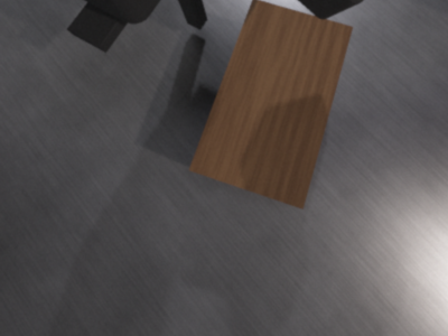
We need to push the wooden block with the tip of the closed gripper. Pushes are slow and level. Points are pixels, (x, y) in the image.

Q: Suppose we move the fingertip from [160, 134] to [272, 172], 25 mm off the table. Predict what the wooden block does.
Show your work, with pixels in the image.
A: In the image, it goes mostly right.
The center of mass is at [272, 105].
The push's line passes below the center of mass.
Pushing right, below the center of mass, turns it counterclockwise.
Answer: It slides, and turns counterclockwise by about 35° (seen from above).
